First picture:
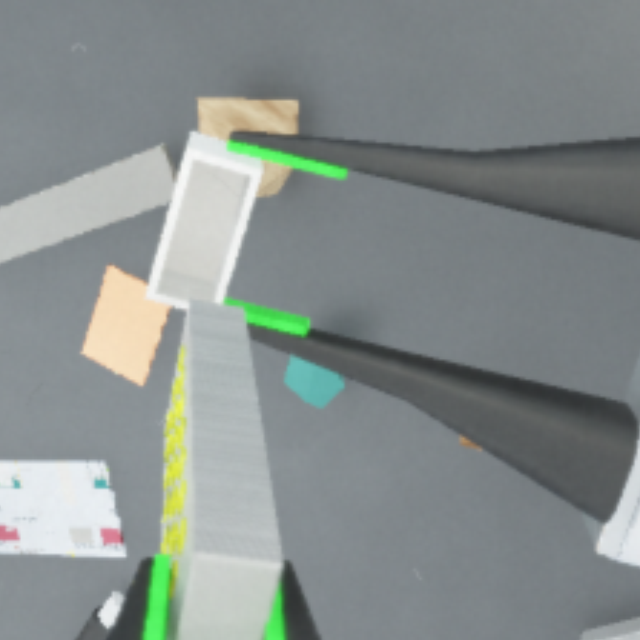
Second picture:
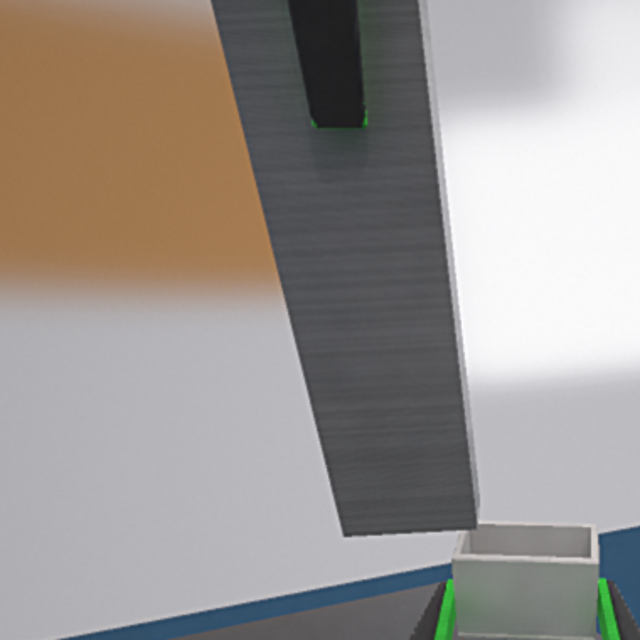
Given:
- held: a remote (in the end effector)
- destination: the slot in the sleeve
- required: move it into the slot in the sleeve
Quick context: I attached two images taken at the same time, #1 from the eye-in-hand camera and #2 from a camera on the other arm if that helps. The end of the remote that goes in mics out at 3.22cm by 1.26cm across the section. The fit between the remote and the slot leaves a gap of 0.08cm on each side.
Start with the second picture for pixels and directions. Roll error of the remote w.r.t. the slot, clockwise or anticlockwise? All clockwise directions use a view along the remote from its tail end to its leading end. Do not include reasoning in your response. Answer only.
Anticlockwise
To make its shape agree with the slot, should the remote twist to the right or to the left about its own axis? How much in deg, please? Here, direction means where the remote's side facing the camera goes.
Left, 5°
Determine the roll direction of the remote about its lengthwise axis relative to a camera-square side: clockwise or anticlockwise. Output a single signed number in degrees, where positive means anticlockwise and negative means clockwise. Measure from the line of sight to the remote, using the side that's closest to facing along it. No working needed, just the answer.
-13
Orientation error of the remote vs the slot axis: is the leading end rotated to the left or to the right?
Right
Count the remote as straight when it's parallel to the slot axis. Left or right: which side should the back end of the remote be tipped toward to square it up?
Right
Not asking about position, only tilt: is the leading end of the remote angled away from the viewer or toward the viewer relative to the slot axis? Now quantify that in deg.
Away, 3°
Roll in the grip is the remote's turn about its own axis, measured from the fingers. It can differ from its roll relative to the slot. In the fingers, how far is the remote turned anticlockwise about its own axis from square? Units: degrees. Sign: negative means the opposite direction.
-9
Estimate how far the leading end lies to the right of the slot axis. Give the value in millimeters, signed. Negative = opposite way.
-28.4
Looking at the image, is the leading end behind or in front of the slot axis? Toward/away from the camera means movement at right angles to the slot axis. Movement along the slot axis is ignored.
In front
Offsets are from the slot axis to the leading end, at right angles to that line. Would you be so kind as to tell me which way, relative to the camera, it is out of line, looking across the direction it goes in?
Toward the camera
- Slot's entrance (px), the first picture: [202, 235]
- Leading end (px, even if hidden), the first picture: [204, 365]
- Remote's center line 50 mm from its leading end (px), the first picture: [208, 467]
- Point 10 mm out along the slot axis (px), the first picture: [201, 246]
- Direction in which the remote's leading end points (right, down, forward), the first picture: [-0.08, -0.40, 0.91]
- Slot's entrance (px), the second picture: [527, 540]
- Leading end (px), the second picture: [414, 519]
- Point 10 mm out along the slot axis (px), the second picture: [526, 507]
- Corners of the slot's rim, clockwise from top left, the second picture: [468, 523], [590, 526], [591, 558], [459, 554]
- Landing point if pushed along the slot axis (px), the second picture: [418, 555]
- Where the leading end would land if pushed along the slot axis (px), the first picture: [205, 350]
